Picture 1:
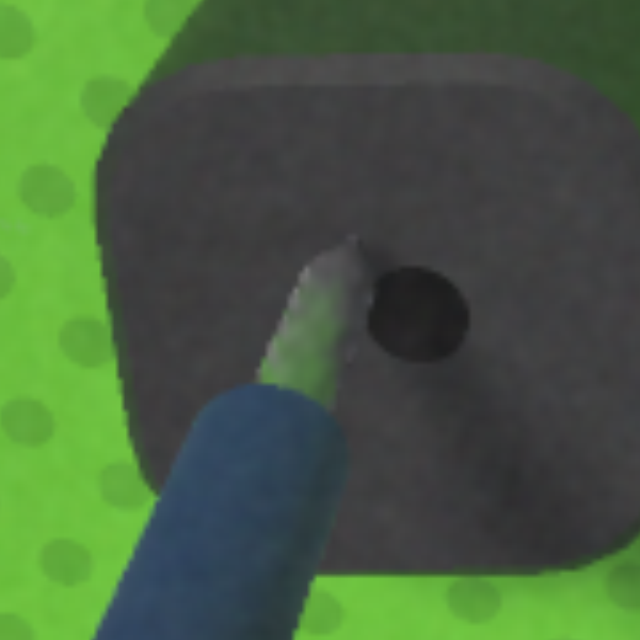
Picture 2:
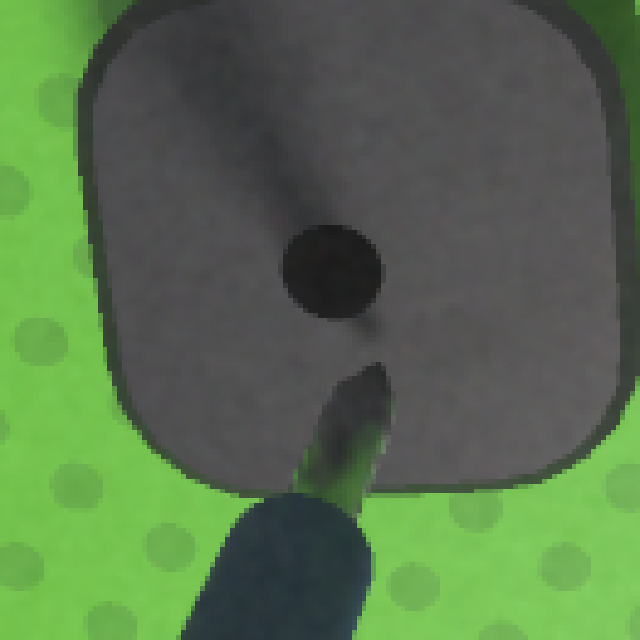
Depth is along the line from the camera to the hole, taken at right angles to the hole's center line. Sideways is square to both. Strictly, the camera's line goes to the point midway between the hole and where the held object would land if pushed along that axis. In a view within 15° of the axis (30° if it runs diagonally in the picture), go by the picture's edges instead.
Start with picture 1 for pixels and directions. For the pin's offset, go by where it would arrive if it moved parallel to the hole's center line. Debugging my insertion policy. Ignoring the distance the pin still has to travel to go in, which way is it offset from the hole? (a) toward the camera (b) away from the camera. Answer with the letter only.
a

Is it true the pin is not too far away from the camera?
Yes

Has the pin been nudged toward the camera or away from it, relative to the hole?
Toward it

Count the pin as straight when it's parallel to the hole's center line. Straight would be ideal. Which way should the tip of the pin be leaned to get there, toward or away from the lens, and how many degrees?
Toward the lens, 3°

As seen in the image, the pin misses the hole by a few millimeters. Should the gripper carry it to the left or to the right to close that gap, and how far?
To the right, 5.6 mm

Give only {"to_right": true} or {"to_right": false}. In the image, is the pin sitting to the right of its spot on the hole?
{"to_right": false}

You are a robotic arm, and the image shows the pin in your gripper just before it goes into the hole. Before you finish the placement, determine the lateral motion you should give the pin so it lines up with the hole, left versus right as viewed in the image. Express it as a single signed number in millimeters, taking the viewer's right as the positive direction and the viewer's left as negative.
+5.6 mm
